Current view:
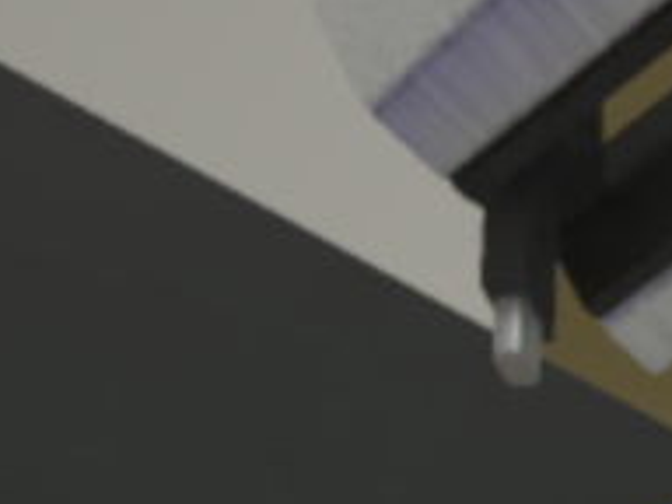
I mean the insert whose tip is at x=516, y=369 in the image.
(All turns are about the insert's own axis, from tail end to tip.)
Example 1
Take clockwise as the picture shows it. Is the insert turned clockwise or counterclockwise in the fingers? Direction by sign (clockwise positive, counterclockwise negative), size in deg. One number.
18.9
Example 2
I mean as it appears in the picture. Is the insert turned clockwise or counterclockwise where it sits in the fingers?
Clockwise
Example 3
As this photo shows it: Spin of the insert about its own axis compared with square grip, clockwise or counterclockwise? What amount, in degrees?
Clockwise, 18.9°
